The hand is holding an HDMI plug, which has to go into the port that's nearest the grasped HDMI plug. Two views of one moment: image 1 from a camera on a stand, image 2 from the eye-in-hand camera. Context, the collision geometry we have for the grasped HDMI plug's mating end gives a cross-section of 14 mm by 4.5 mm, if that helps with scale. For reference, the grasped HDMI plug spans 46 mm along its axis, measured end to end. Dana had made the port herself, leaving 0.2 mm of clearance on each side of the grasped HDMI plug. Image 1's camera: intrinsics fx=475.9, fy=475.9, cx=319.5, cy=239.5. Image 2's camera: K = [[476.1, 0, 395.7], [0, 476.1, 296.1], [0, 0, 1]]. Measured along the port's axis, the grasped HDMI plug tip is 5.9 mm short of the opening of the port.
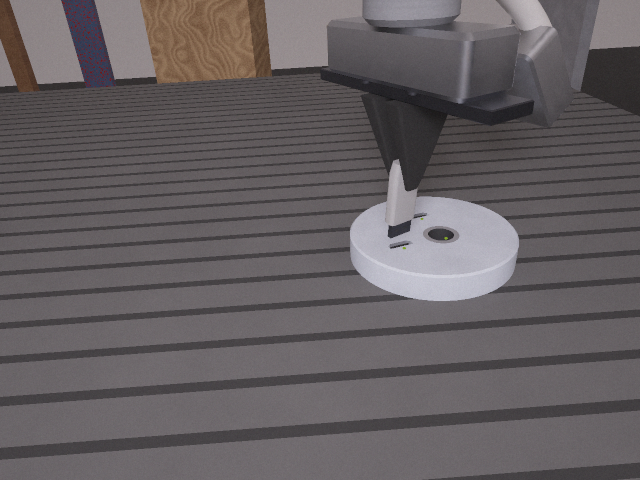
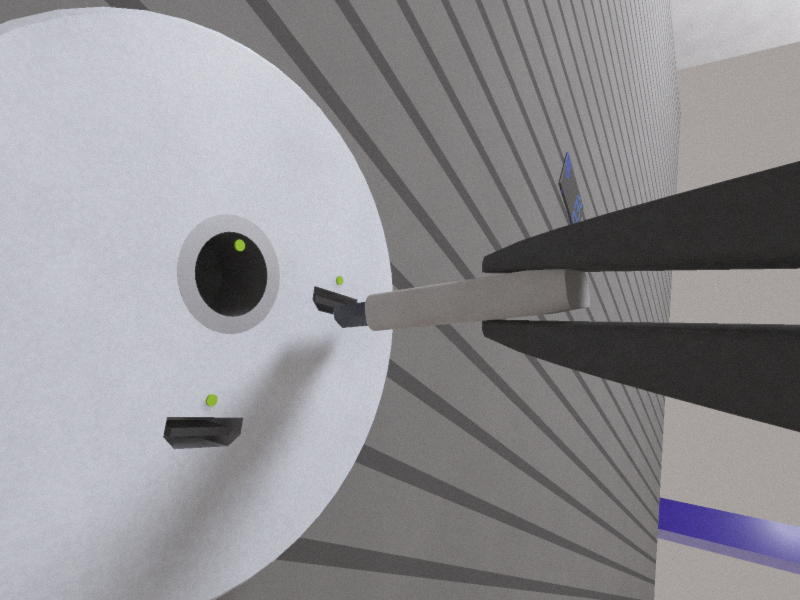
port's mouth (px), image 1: (399, 244)
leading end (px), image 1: (397, 233)
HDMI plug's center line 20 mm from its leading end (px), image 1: (401, 203)
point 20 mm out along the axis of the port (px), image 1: (401, 212)
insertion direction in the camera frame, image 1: [0.05, 0.87, 0.50]
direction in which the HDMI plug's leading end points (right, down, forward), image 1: [0.00, 0.81, 0.59]
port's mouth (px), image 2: (335, 303)
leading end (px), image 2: (355, 316)
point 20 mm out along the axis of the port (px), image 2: (411, 304)
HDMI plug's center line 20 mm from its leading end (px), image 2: (437, 306)
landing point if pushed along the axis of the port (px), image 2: (334, 315)
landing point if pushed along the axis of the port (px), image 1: (397, 242)

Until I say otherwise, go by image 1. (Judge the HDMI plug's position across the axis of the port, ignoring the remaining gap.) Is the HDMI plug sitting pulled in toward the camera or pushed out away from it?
Pushed out away from the camera, 2 mm.

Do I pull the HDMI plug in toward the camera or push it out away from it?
Pull it in toward the camera, 2 mm.

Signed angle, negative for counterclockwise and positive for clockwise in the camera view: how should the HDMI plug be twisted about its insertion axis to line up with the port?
11.8°

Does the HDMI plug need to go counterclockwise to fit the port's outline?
No

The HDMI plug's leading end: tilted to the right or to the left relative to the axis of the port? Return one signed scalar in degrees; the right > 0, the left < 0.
-3.9

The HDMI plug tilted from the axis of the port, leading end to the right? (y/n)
no

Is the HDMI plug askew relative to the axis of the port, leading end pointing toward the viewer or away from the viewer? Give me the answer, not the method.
away

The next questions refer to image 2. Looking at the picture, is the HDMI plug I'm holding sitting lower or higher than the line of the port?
lower

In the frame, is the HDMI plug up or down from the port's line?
It's down from the line in the frame.

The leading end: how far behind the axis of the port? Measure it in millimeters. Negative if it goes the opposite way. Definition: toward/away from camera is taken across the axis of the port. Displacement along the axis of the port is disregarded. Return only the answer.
0

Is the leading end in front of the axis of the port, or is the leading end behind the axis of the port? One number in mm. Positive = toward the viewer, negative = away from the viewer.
0
